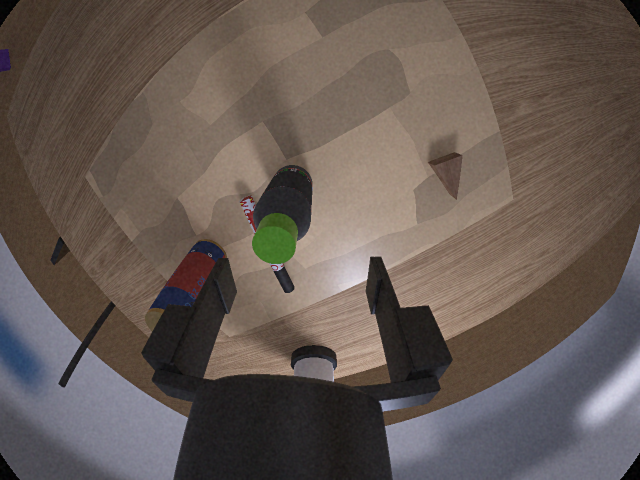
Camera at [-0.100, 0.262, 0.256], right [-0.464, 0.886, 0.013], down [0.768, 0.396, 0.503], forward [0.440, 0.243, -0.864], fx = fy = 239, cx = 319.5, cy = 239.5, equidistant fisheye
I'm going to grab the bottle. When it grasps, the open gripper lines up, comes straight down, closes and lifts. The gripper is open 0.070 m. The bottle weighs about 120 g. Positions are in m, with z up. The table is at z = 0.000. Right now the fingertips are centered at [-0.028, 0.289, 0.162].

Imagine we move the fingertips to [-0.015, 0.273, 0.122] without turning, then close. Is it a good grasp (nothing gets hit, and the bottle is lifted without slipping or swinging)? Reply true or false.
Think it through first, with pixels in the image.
Open fingertips: [224, 243] and [326, 242]
Their height above the table: 0.122 m
Way in: clear.
The fingers overlap it by 0.008 m from their tips.
Width at the pads: 0.027 m
Once gripped, the pads press on it head-on.
Weight: about 120 g
Center of mass: [286, 203], 0.003 m horizontally from the middle of where it's gripped
The pads can hold that.
Answer: true
